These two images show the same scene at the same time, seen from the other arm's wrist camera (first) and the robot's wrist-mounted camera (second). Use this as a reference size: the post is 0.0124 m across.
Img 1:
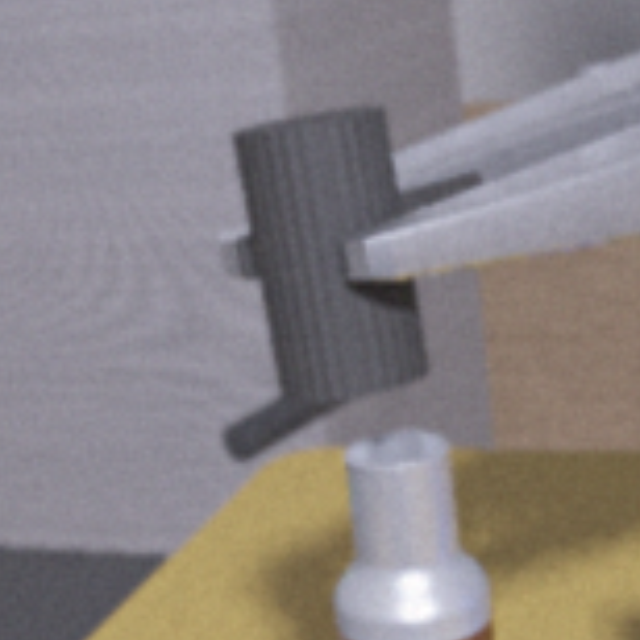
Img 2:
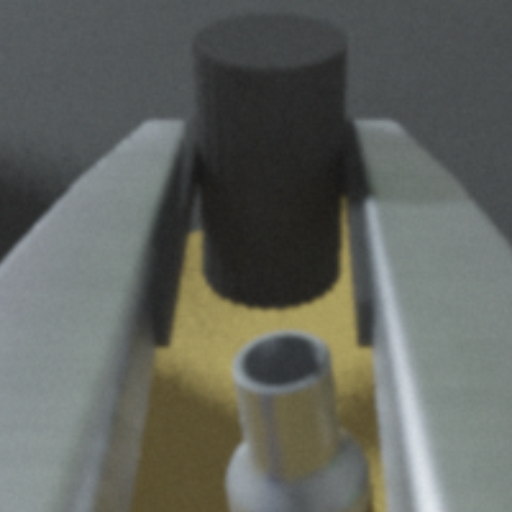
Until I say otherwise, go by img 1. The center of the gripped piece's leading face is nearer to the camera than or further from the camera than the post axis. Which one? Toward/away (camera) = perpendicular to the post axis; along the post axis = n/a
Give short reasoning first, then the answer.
Img 1: lower end at [355, 381], post at [396, 448]
Img 2: lower end at [272, 269], post at [282, 359]
Let g be the gap along the axis, d the offset away from img 1's camera, and s the offset to the right in img 1
s ≈ -3.9 mm
In img 1 it looks 8.1 mm out along the axis: 0.94 g + 0.34 d = 8.1
In img 2 it looks 11.0 mm out along the axis: 0.79 g - 0.44 d - 0.43 s = 11.0
Solving: g = 9.9 mm, d = -3.5 mm
Answer: nearer
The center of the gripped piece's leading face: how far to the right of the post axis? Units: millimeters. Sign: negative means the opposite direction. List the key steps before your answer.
Lower end at [355, 381], post at [396, 448]
Gap along the axis ≈ 9.9 mm
Pushed straight on, it lands at [364, 462]
Its miss has a component of 33.1 px to the left
Scale that way ≈ 8.56 px/mm
Offset = 33.1 / 8.56 = 3.9 mm
Answer: -3.9
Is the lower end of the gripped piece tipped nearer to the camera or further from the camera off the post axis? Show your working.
If it were straight, the gripped piece would be seen about 73° from end-on
It's seen about 78° from end-on
Its rear end leans 78 - 73 = 5° further from the camera, so its lower end points nearer to the camera
Answer: nearer
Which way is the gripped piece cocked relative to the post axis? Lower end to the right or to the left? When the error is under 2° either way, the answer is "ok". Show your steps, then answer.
Lower end at [355, 381]
30 mm back along its center line: [308, 125]
If it were straight, that would be at [325, 125]
The difference has a component of 17.3 px to the left
At about 9.05 px/mm, that's 17.3 / 9.05 = 1.9 mm
Its rear end leans asin(1.9 / 30) = 4° that way, so its lower end points to the right
Answer: right
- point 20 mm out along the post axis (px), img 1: [378, 285]
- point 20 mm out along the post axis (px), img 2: [262, 221]
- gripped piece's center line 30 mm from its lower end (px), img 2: [269, 44]
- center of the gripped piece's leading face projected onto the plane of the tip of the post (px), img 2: [281, 334]
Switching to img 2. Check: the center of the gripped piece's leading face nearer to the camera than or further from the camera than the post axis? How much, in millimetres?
further, 5.2 mm
